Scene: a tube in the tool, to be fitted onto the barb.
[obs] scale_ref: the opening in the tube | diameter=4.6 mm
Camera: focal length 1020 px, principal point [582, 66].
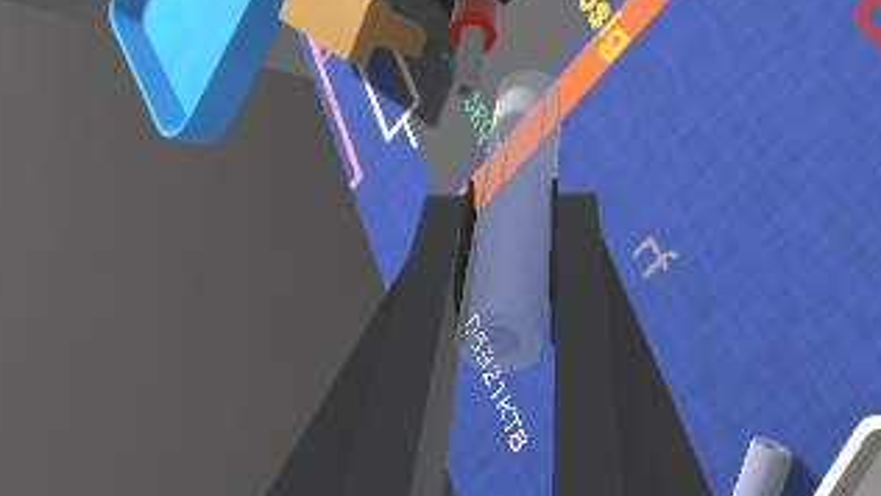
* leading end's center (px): [530, 95]
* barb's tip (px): [464, 90]
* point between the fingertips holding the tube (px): [514, 209]
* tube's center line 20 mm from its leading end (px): [519, 179]
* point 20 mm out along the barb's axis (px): [454, 157]
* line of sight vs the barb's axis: 26°
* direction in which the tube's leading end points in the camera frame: [0.02, -0.52, 0.85]
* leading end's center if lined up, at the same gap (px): [464, 94]
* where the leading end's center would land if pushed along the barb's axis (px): [530, 90]
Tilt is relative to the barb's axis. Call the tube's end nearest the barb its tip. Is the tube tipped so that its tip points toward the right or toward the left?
Its tip points toward the right.
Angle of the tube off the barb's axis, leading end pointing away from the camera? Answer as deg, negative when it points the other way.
-7
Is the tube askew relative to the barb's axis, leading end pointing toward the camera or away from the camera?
toward
